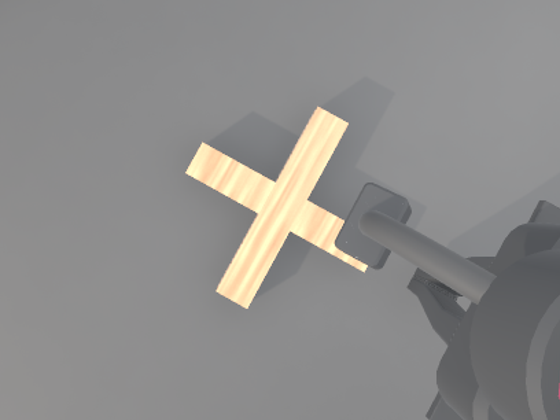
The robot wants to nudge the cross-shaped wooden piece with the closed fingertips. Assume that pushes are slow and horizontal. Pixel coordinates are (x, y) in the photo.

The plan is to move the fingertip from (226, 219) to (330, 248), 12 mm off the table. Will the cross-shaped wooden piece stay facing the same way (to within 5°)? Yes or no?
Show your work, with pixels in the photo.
In the photo, it goes mostly right.
The center of mass is at (281, 206).
The push's line passes below the center of mass.
Pushing right, below the center of mass, turns it counterclockwise.
Answer: No
